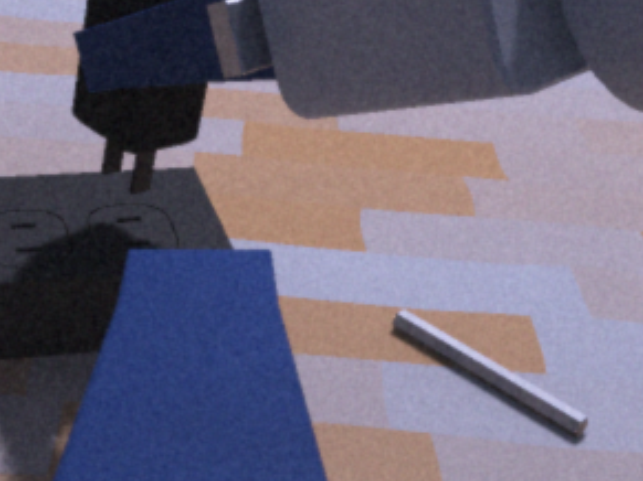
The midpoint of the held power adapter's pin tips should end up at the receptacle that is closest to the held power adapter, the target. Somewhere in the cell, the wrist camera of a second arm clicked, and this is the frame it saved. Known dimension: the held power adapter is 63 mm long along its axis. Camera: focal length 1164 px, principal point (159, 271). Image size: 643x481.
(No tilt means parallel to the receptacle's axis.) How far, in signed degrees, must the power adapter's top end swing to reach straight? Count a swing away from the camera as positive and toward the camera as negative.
-3.1°
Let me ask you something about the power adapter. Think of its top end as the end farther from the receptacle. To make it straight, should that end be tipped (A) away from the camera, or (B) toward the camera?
B
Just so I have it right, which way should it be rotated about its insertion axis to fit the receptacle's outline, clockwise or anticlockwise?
Clockwise
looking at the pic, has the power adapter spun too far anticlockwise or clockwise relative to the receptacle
anticlockwise
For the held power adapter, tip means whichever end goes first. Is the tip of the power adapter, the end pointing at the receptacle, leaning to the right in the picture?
No
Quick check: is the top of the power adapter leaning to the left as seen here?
No.
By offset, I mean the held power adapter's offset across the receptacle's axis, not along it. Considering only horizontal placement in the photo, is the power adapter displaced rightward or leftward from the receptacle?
It's displaced leftward.
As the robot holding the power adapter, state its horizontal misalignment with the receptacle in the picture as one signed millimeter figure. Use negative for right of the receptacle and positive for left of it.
+2.9 mm
